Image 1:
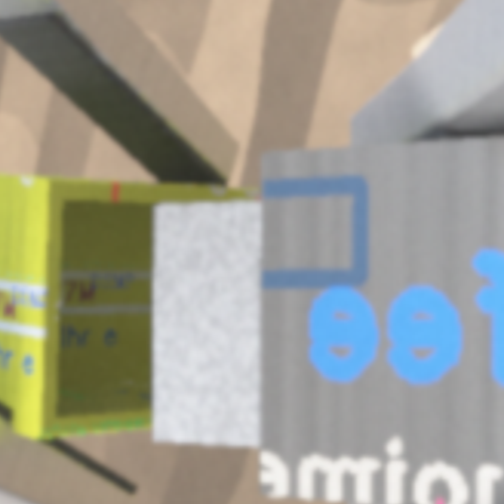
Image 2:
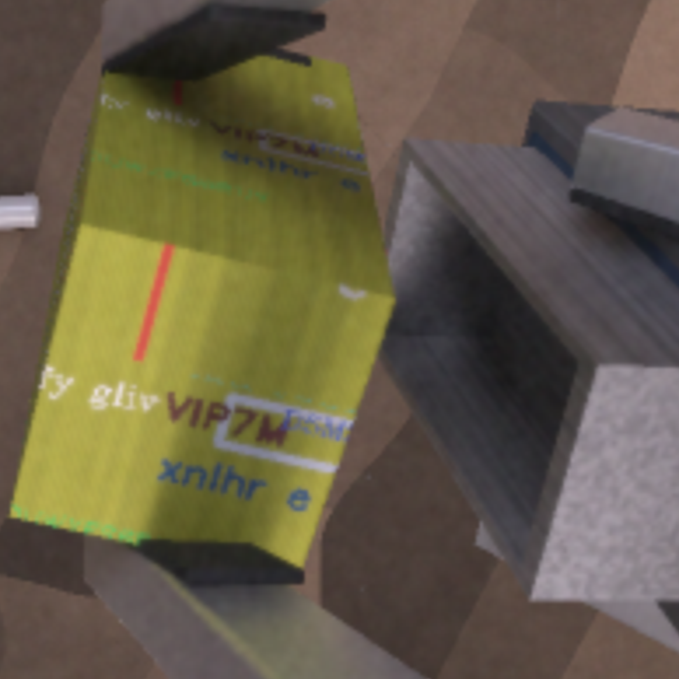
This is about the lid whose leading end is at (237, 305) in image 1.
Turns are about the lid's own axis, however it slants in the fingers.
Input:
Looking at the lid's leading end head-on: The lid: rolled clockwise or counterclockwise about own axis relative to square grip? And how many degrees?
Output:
27° counterclockwise

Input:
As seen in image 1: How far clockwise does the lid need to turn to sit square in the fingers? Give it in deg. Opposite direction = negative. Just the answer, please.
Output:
27
